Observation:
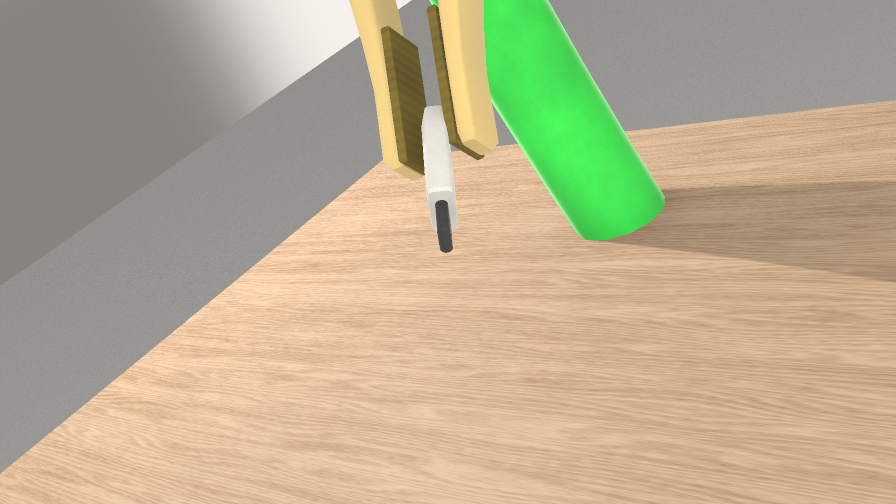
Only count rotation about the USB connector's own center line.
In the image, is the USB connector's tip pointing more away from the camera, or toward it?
toward
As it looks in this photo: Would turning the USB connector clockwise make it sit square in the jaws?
no
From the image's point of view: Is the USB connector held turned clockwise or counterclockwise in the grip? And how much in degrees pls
27° clockwise
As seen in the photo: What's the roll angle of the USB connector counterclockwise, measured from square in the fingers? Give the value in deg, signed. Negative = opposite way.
-27
